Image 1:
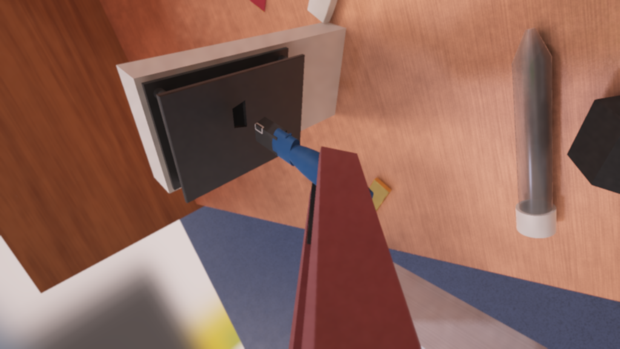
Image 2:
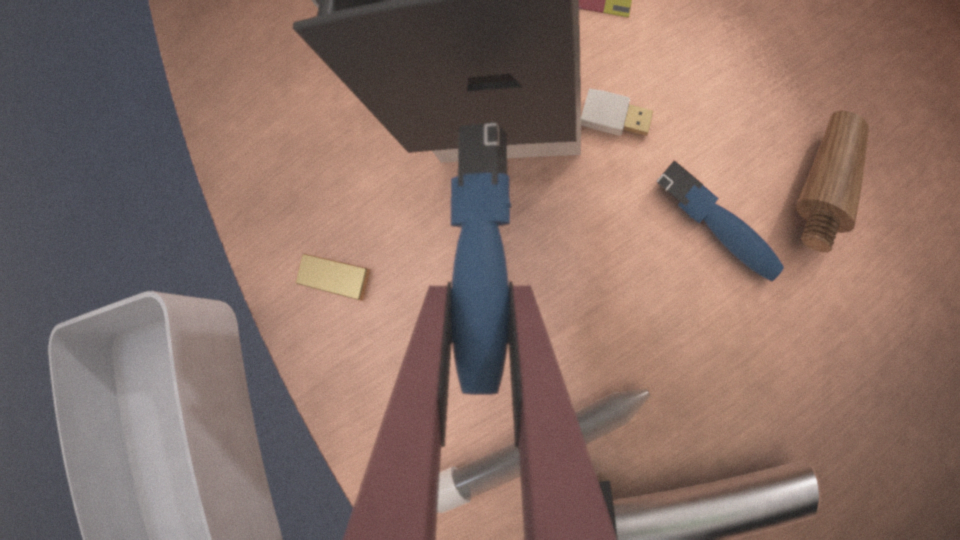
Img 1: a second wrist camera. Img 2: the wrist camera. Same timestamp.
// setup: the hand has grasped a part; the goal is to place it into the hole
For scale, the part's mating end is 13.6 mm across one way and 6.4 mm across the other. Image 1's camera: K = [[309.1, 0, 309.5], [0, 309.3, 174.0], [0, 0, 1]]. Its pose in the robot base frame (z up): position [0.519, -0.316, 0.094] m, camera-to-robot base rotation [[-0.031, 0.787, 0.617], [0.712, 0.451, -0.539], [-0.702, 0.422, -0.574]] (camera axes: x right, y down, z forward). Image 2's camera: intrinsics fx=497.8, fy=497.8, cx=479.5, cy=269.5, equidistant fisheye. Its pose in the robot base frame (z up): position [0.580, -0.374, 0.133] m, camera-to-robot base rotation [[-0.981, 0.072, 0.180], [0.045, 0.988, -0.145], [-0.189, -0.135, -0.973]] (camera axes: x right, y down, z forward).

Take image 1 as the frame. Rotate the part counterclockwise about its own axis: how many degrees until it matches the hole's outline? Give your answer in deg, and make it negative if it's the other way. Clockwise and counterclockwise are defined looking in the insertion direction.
0
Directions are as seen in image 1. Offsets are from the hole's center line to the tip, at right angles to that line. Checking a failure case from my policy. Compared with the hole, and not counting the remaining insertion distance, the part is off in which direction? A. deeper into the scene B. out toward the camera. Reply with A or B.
A
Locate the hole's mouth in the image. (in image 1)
[239, 116]
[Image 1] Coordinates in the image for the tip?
[260, 130]
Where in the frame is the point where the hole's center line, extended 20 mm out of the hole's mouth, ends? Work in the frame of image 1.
[264, 132]
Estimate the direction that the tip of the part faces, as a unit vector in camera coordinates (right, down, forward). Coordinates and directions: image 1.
[-0.71, -0.49, 0.51]
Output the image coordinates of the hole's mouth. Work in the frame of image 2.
[491, 82]
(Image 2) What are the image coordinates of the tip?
[479, 128]
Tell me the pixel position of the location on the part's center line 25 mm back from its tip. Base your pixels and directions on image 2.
[479, 218]
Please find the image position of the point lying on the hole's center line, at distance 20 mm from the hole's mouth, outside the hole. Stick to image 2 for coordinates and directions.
[492, 150]
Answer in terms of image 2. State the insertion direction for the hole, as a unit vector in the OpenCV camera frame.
[0.00, -0.99, 0.14]
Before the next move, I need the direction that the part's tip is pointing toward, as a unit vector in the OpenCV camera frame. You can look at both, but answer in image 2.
[0.00, -0.99, 0.14]
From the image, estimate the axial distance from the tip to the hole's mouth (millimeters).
12.1
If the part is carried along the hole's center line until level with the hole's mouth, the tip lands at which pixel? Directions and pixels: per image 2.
[479, 89]
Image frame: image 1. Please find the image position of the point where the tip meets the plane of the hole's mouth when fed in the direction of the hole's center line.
[245, 120]
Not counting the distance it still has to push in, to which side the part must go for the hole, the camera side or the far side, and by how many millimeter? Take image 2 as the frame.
To the camera side, 4.1 mm.
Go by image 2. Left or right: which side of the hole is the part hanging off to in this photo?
left
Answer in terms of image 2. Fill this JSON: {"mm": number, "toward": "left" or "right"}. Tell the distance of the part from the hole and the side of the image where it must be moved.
{"mm": 3.3, "toward": "right"}
